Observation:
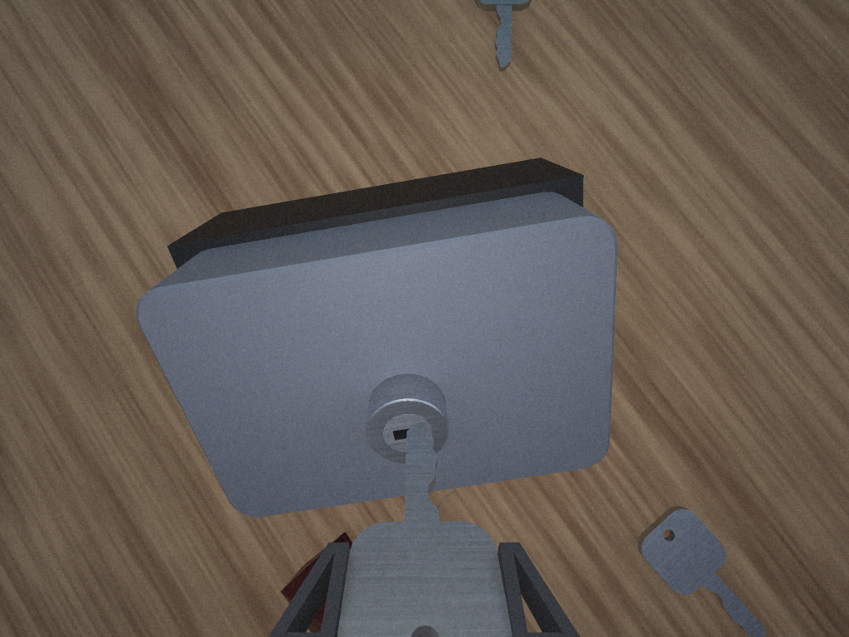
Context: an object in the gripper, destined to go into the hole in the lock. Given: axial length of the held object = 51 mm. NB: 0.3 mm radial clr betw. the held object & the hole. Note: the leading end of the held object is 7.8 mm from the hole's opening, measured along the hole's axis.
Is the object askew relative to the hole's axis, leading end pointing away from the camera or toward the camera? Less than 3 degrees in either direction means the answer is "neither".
neither
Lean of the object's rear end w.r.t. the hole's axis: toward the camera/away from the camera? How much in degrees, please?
Toward, 1 degree
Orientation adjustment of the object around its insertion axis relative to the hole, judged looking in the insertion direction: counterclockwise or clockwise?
counterclockwise
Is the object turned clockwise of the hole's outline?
Yes.
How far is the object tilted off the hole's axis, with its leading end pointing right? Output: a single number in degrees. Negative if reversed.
+1
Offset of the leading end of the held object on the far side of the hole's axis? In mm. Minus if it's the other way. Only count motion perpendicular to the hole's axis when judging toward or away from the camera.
-8.5
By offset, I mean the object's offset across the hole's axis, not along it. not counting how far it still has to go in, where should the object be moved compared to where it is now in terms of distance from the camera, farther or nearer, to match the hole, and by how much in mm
farther, 8.5 mm
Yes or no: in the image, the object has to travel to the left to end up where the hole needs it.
Yes
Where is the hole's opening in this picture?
(407, 433)
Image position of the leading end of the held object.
(421, 426)
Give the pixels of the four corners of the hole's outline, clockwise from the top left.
(392, 430), (420, 426), (422, 435), (394, 440)
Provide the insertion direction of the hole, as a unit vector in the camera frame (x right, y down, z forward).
[-0.04, -0.44, 0.90]
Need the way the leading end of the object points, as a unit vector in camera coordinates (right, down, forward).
[-0.02, -0.43, 0.90]
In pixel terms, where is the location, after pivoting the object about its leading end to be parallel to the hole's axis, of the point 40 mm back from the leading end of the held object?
(431, 602)
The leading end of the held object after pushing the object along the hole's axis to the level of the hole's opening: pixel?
(420, 406)
